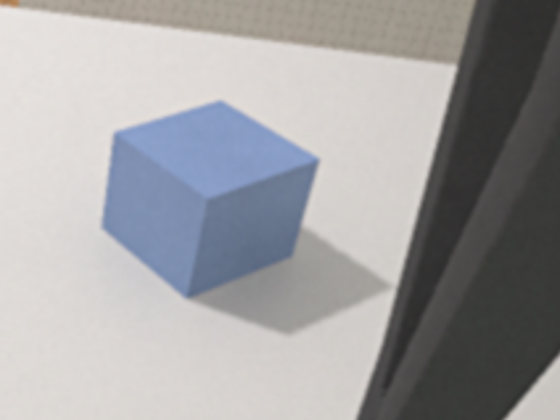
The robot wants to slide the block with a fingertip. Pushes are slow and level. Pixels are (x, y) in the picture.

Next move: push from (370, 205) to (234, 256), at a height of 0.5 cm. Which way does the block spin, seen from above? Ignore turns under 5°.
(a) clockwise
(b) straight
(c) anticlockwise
a
